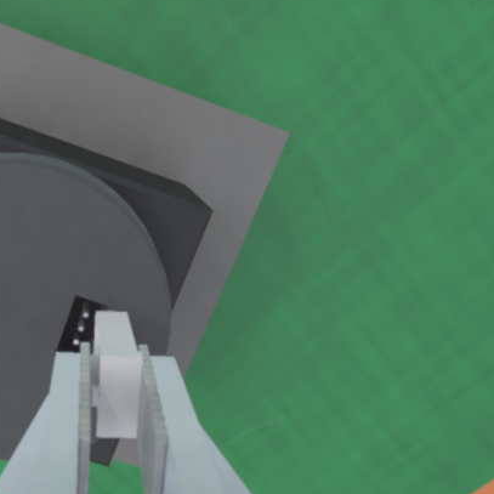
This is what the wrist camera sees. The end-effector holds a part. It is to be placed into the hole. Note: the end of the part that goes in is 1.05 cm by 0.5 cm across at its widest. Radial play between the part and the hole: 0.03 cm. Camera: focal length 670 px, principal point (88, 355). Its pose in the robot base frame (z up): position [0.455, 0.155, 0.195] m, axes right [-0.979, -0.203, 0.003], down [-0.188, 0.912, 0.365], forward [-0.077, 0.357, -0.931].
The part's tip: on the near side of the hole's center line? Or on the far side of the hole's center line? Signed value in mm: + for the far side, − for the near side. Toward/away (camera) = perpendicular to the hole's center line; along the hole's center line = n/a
+1.8
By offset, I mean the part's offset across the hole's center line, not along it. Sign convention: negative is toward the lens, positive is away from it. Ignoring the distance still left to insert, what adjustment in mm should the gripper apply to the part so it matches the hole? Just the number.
-1.8
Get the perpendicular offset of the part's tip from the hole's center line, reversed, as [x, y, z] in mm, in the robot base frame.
[4.9, -0.6, 0.0]
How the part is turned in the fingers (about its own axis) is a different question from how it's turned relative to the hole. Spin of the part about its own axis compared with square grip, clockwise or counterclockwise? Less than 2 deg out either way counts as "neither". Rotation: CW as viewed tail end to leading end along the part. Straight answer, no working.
neither
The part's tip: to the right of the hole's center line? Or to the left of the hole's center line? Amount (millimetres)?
4.6 mm right
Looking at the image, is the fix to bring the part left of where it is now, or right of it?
The fix is to bring it left.
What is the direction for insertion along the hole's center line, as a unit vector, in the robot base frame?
[0.00, 0.00, -1.00]
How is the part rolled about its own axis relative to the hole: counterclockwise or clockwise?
Counterclockwise
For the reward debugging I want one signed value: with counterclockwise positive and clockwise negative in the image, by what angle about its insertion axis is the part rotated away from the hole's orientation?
17°
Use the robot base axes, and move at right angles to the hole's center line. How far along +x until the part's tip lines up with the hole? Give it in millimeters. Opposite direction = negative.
+4.9
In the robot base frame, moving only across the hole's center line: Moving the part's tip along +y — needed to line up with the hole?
No
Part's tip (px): (109, 341)
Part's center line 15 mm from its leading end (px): (115, 378)
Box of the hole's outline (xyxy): [53, 295, 108, 366]
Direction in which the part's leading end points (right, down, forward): [-0.03, -0.37, 0.93]
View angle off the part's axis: 21 deg
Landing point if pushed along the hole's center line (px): (109, 340)
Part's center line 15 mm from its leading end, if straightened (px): (112, 377)
